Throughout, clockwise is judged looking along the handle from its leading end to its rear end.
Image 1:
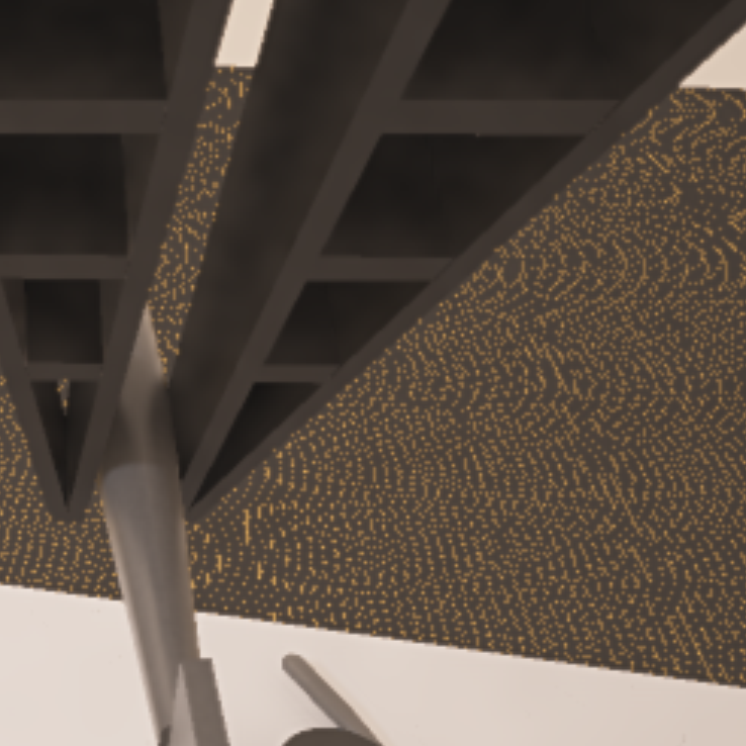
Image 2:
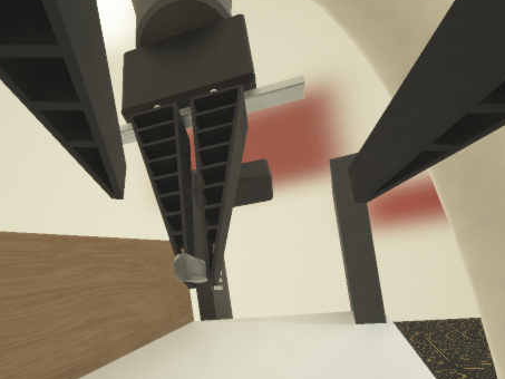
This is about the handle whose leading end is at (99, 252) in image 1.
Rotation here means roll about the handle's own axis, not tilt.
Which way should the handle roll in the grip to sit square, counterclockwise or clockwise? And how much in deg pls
6 deg counterclockwise
